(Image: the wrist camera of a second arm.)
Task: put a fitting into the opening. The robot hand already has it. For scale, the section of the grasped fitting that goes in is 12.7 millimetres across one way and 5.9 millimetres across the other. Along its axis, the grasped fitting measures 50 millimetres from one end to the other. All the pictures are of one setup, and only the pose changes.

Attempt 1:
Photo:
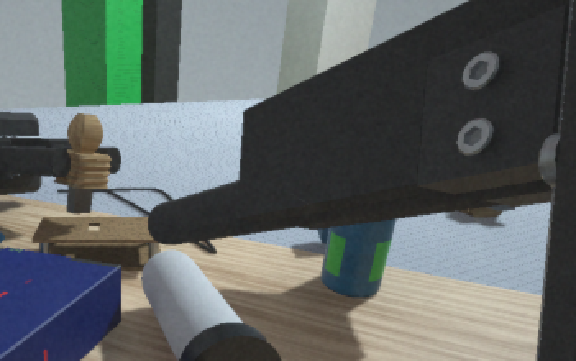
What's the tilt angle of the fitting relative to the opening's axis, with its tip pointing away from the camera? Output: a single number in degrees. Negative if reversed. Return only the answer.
-4

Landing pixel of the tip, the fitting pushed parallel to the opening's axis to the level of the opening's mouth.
(79, 225)

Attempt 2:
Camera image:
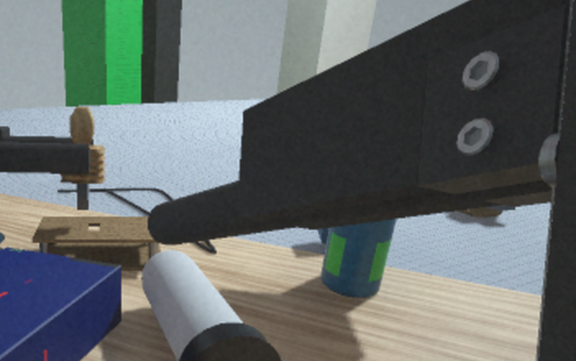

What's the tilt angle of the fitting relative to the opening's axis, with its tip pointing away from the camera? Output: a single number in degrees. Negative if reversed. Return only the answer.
-3

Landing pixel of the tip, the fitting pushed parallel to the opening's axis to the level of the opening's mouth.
(83, 226)

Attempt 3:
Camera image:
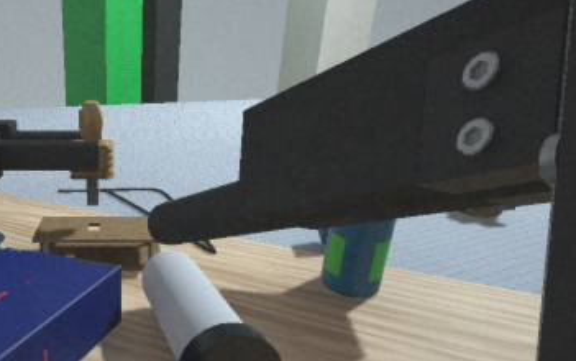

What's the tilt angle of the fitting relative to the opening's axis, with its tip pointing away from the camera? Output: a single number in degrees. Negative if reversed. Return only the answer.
0

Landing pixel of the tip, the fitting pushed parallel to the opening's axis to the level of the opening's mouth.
(93, 226)

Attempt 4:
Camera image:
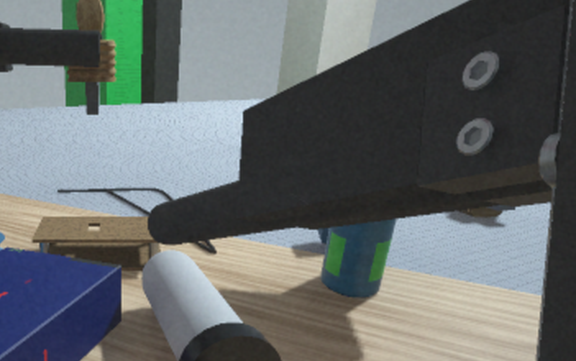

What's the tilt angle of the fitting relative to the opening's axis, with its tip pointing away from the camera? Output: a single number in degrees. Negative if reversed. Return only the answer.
3

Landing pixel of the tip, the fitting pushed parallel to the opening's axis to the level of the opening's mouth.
(95, 227)
